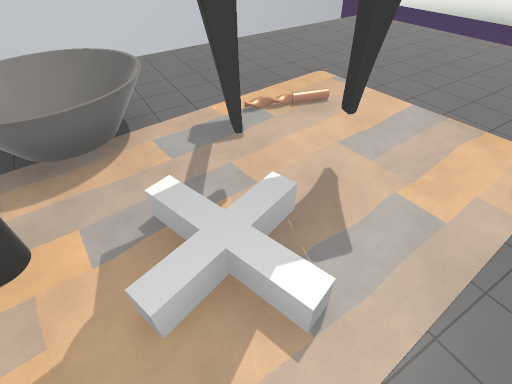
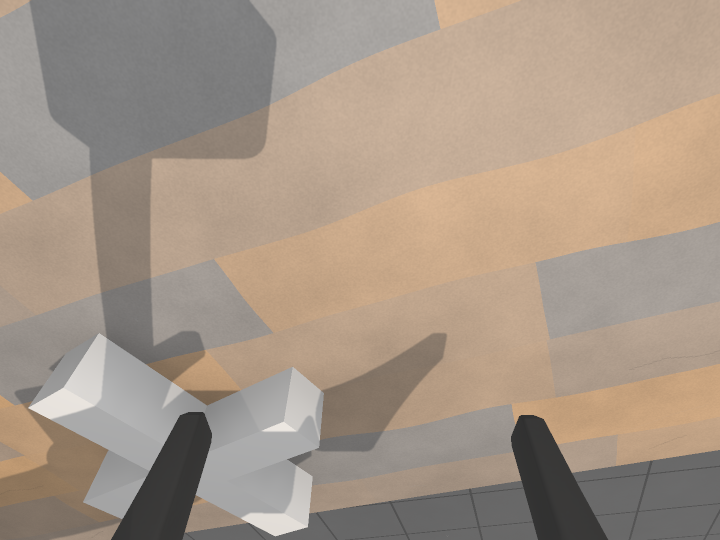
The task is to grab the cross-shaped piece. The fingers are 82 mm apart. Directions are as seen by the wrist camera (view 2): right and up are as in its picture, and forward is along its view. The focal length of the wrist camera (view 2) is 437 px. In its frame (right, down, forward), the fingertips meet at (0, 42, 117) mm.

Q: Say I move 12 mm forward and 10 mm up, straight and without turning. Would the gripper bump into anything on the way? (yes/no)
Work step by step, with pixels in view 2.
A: Path of the gripper's tip: (361, 425) to (361, 378)
Height above the table: 43 mm to 28 mm
Nothing is in the way.
Answer: no
